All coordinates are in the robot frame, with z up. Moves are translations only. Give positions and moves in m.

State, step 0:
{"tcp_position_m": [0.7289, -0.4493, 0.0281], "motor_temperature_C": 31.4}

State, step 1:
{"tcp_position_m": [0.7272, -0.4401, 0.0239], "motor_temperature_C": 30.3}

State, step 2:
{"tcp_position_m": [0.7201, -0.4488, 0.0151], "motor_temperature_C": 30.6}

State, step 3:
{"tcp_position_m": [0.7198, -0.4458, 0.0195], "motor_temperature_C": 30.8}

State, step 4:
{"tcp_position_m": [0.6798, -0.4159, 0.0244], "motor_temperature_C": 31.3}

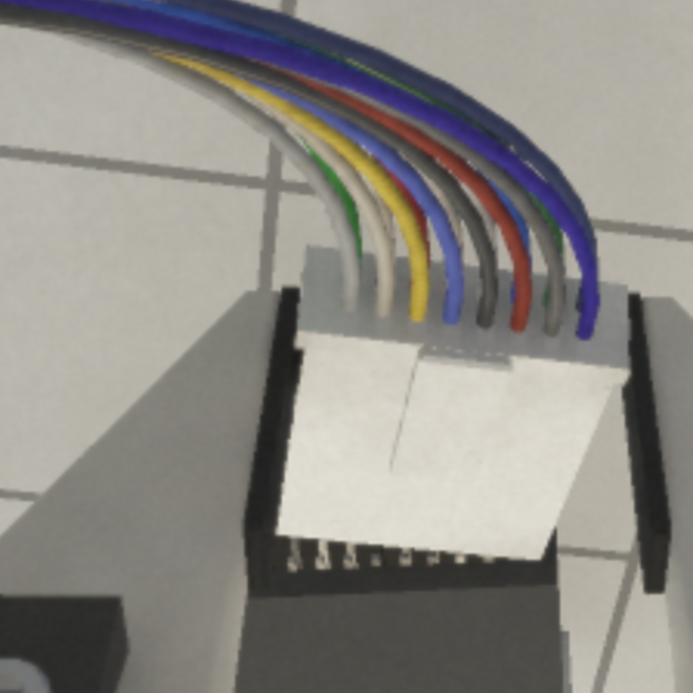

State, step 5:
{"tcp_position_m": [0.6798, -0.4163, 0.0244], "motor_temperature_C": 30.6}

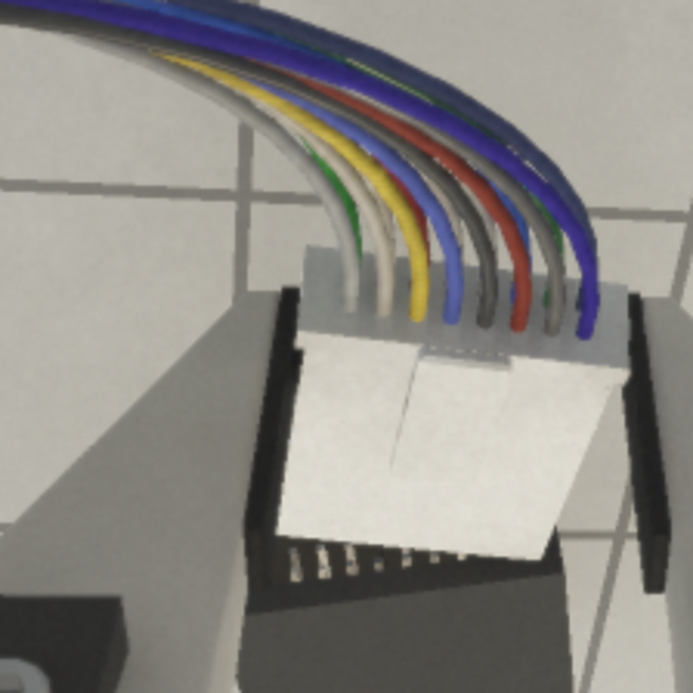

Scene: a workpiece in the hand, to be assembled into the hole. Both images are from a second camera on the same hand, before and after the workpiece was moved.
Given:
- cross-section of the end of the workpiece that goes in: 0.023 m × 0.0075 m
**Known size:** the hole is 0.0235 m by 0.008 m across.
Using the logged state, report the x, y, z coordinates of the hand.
[0.6798, -0.4163, 0.0244]
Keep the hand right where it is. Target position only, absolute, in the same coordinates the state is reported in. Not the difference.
[0.6798, -0.4163, 0.0244]
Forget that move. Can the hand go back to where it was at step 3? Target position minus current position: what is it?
[0.0400, -0.0295, -0.0049]
